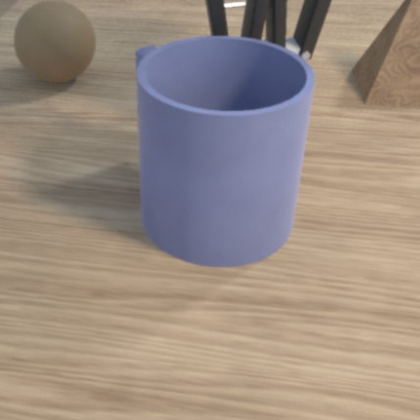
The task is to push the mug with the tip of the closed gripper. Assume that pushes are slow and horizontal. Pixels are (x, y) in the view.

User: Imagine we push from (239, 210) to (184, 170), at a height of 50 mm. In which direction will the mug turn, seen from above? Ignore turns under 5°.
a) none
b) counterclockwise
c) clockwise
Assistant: c
